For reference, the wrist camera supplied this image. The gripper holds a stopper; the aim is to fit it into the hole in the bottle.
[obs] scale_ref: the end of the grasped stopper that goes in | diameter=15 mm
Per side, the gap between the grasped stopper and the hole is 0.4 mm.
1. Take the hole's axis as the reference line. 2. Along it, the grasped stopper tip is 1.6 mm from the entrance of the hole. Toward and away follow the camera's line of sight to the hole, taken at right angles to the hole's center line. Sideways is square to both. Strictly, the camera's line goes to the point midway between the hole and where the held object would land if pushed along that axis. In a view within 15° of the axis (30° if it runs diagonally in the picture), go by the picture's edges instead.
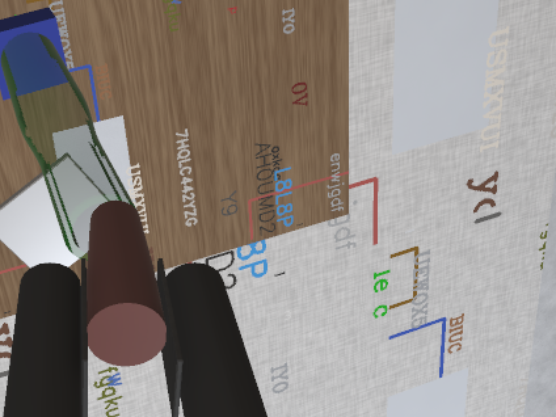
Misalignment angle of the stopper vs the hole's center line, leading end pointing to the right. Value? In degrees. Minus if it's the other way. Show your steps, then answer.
Leading end at (115, 221)
30 mm back along its center line: (124, 314)
If it were straight, that would be at (156, 308)
The difference has a component of 31.6 px to the left
At about 4.92 px/mm, that's 31.6 / 4.92 = 6.4 mm
Its back end leans asin(6.4 / 30) = 12° that way, so its leading end points to the right
Answer: 12
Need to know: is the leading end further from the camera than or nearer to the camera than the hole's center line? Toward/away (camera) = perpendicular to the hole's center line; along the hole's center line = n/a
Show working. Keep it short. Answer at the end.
Leading end at (115, 221), hole at (102, 229)
Gap along the axis ≈ 1.6 mm
Pushed straight in, it lands at (113, 218)
Its miss has a component of 5.0 px nearer to the camera
Scale that way ≈ 3.21 px/mm
Offset = 5.0 / 3.21 = 1.6 mm
Answer: Nearer
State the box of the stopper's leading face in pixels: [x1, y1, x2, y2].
[90, 200, 140, 242]
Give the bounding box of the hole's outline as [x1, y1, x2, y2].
[72, 202, 131, 255]
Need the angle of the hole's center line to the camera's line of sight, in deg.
39°
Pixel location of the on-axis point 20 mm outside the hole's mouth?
(125, 283)
